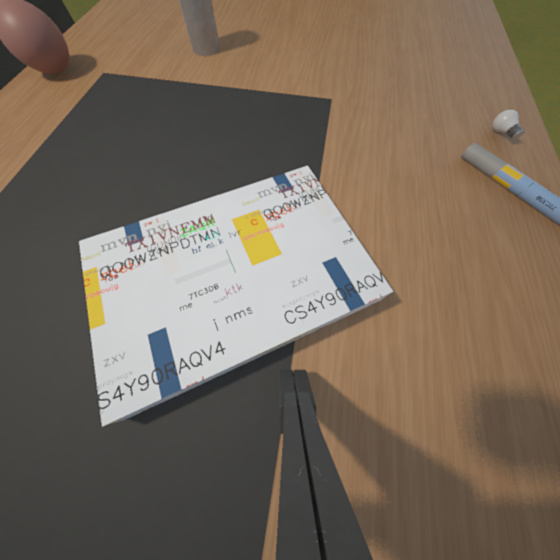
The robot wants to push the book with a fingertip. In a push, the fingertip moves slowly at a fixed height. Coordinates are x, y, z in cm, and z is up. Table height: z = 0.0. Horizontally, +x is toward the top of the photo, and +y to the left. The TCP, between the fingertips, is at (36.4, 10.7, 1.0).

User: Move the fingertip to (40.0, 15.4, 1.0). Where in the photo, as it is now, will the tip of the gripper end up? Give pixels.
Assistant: (230, 328)

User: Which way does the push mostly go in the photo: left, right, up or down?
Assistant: left

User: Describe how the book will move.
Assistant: It slides, and turns clockwise by about 15° (seen from above).

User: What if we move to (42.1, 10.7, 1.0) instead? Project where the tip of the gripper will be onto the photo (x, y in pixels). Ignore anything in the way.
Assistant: (291, 302)

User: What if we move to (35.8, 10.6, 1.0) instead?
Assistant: (294, 389)
